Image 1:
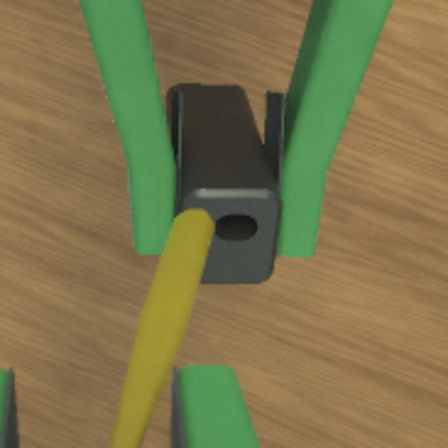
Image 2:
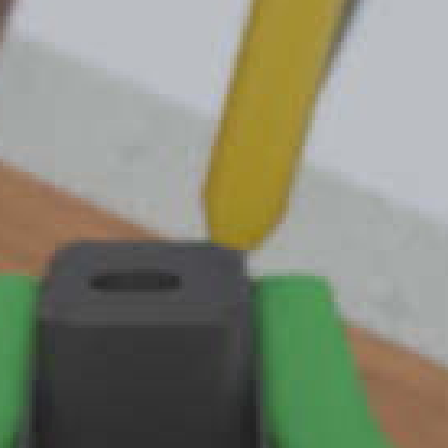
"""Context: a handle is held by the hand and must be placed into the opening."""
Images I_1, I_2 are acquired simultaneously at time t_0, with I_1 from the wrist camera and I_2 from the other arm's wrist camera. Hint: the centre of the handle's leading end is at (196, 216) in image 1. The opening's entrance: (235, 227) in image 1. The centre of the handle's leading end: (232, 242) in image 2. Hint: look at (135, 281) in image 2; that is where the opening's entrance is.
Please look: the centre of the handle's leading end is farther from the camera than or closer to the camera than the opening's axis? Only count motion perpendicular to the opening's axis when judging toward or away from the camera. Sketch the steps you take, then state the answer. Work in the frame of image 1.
Image 1: leading end at (196, 216), opening at (235, 227)
Image 2: leading end at (232, 242), opening at (135, 281)
Let g be the gap along the axis, d the offset away from image 1's camera, and s the offset to the right in image 1
s ≈ -7.5 mm
In image 1 it looks -4.2 mm out along the axis: 0.54 g + 0.84 d + 0.03 s = -4.2
In image 2 it looks 3.6 mm out along the axis: 0.95 g + 0.31 d - 0.07 s = 3.6
Solving: g = 6.1 mm, d = -8.6 mm
Answer: closer

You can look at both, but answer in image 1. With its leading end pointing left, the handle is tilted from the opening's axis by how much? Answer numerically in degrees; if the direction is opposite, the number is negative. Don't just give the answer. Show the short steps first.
Leading end at (196, 216)
50 mm back along its center line: (150, 364)
If it were straight, that would be at (225, 376)
The difference has a component of 70.9 px left
At about 6.19 px/mm, that's 70.9 / 6.19 = 11.5 mm
Its tail end leans asin(11.5 / 50) = 13° that way, so its leading end points right
Answer: -13

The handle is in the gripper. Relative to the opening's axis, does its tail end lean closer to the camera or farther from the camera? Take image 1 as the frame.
closer
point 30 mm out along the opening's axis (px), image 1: (255, 311)
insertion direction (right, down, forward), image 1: [0.00, -0.53, 0.85]
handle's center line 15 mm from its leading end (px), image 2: (273, 92)
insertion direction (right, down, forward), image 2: [0.00, 0.99, 0.16]
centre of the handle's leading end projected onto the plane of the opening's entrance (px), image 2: (232, 303)
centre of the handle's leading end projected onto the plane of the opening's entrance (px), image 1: (194, 201)
